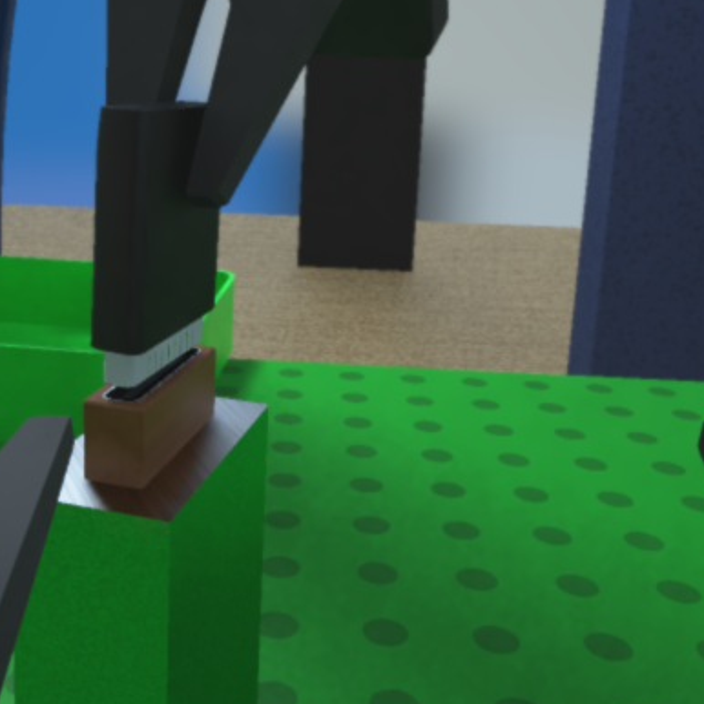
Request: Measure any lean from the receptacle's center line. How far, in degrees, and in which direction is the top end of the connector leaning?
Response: 1.7° to the right
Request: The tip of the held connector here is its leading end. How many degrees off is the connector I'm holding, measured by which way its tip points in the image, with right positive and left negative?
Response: -1.7°
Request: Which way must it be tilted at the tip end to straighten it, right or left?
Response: right
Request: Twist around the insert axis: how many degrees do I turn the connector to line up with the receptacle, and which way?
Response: 2.1°, counterclockwise
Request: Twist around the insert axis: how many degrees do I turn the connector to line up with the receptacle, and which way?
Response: 2.1°, counterclockwise
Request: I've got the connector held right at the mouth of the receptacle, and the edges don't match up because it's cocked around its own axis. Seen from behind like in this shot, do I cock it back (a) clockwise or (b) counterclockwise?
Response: b
